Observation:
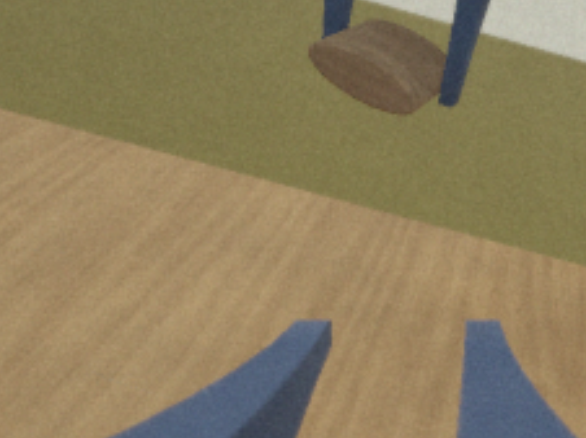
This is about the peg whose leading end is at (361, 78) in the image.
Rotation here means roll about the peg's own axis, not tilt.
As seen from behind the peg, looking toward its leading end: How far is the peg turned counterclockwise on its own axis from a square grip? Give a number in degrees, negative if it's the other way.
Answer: 14
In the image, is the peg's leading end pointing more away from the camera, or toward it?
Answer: toward
